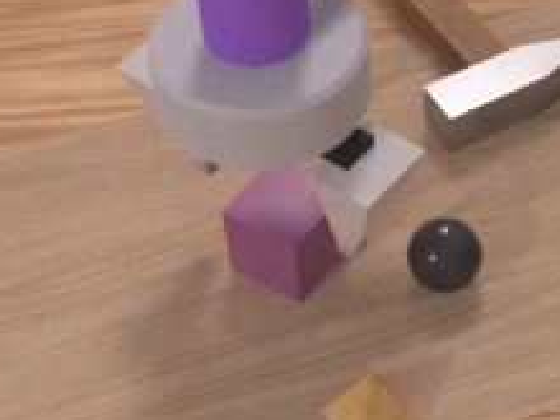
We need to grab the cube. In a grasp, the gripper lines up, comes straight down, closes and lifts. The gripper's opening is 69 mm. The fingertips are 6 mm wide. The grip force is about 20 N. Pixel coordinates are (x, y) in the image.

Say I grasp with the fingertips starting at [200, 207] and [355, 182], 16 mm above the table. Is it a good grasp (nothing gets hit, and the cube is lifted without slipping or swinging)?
No
